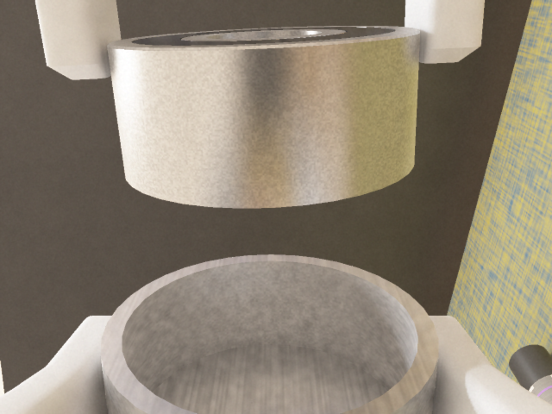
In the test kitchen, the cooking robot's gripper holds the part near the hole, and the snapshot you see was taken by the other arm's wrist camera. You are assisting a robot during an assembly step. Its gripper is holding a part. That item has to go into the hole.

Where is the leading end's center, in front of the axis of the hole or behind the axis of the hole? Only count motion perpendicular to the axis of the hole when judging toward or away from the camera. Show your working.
Leading end at x=269, y=159, hole at x=270, y=322
Gap along the axis ≈ 22.1 mm
Pushed straight in, it lands at x=270, y=292
Its miss has a component of 29.9 px away from the viewer
Scale that way ≈ 3.31 px/mm
Offset = 29.9 / 3.31 = 9.0 mm
=> Behind
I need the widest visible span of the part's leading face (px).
288 px
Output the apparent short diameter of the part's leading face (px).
78 px
